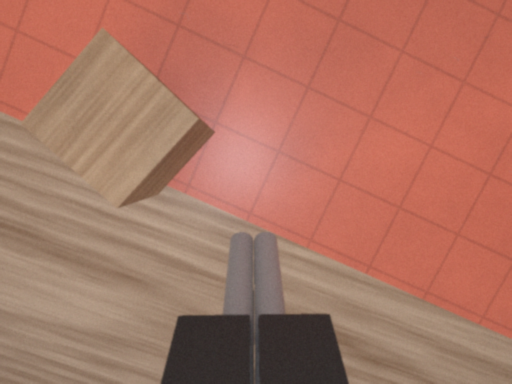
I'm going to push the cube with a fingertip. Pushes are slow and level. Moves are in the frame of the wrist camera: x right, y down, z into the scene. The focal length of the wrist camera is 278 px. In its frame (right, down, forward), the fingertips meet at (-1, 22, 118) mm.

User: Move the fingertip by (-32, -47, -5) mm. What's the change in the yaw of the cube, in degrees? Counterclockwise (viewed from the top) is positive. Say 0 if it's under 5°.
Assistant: 17
